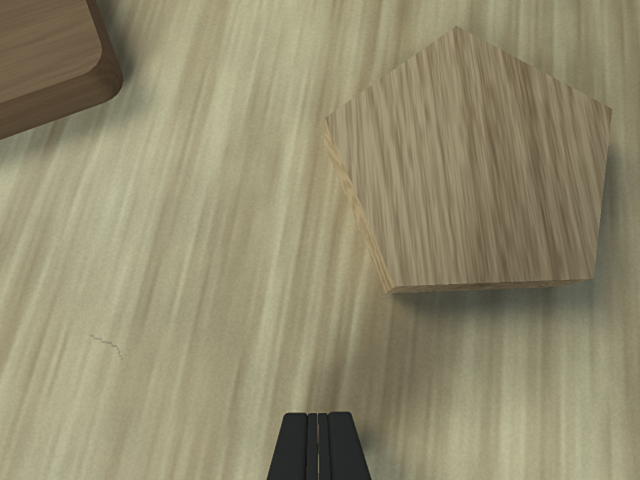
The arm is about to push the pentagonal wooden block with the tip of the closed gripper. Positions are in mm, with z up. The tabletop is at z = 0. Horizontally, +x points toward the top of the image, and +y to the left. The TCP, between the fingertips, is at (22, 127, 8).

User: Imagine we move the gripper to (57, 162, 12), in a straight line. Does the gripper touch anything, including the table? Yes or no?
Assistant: No

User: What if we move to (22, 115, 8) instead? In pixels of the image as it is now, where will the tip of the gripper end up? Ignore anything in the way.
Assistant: (365, 446)
